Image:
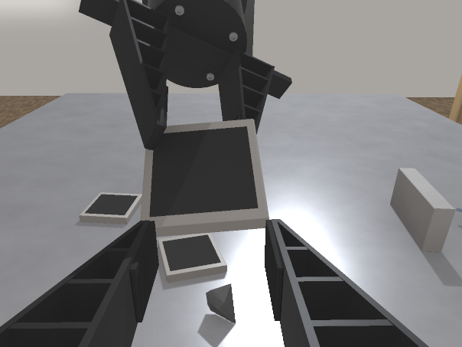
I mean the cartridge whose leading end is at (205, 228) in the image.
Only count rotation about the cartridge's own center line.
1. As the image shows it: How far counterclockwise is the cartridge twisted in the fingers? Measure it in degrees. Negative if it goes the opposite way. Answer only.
31
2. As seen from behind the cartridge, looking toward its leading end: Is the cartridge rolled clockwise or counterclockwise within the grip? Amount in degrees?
31° clockwise
